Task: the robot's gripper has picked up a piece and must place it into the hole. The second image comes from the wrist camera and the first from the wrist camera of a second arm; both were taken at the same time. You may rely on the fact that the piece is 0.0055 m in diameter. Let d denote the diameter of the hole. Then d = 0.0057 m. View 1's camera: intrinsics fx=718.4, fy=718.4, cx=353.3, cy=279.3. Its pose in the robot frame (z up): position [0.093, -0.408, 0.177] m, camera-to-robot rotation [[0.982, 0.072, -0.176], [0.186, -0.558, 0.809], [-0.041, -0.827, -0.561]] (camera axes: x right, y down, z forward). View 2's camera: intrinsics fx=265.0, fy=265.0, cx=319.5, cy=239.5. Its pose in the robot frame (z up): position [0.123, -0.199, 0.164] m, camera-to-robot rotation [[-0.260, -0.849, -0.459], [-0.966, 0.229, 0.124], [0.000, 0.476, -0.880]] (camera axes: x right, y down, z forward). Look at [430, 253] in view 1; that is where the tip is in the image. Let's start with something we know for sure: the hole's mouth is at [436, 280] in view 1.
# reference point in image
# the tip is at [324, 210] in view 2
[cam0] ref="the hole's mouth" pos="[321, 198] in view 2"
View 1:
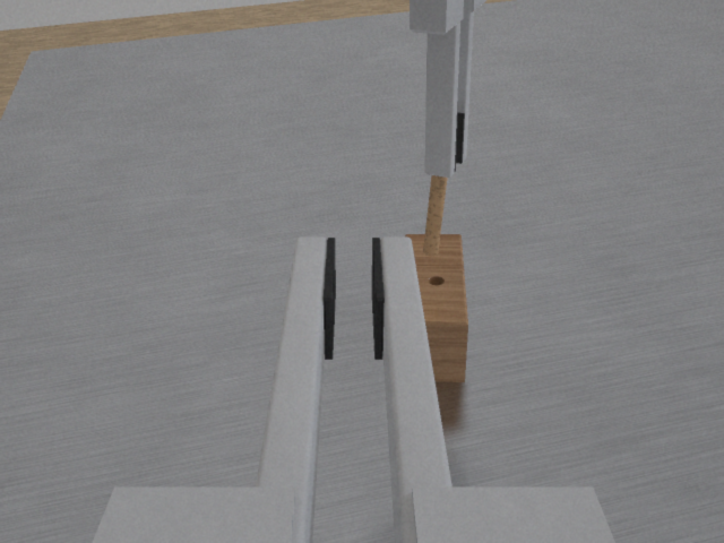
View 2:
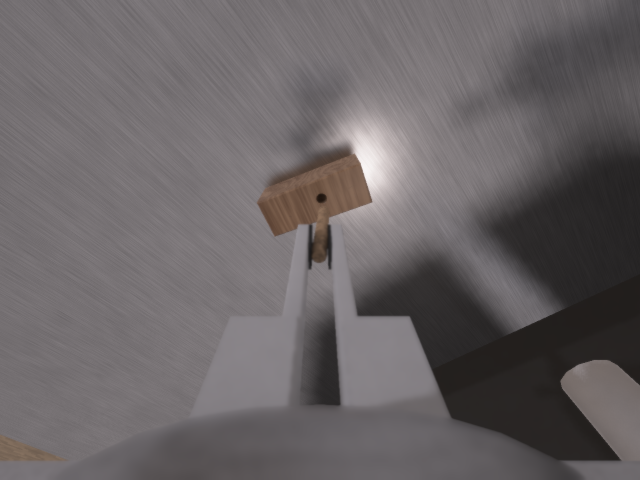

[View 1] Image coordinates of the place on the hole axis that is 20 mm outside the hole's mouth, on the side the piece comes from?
[437, 234]

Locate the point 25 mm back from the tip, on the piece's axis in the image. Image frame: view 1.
[437, 190]

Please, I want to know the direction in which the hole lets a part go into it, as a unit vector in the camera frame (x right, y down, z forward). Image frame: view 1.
[0.04, 0.83, 0.56]

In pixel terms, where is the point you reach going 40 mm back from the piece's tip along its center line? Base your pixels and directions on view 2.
[320, 244]

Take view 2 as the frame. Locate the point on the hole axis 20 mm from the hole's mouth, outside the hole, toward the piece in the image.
[321, 212]

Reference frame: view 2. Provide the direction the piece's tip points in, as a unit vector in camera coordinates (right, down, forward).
[0.05, -0.41, 0.91]

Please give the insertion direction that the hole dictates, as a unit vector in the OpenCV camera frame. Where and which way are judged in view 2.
[0.00, -0.48, 0.88]

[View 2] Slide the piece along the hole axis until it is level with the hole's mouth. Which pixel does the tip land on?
[323, 202]

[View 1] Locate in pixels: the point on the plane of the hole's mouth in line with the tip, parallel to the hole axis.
[429, 281]

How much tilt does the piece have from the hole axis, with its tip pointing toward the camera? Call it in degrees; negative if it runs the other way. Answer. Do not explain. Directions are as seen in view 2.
-4

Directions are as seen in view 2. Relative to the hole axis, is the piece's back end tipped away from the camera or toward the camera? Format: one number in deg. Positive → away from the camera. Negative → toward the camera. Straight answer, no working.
-4

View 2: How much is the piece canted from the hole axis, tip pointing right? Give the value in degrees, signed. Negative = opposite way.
3

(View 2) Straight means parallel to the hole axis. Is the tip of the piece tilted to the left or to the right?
The tip is tilted to the right.

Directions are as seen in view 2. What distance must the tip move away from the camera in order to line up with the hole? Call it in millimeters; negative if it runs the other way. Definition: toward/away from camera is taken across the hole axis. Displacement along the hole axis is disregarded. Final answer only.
-2.2
